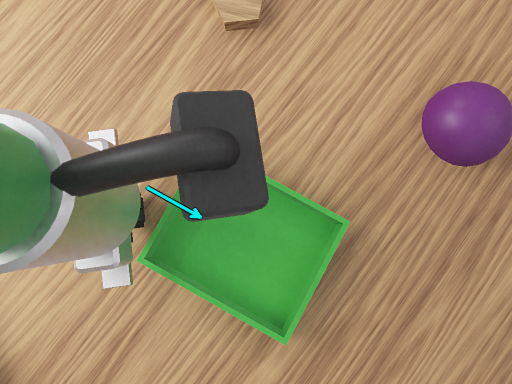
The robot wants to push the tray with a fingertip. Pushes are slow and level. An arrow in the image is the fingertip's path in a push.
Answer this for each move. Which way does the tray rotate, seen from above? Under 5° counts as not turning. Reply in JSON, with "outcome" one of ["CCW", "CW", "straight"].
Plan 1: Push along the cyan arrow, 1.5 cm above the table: {"outcome": "straight"}
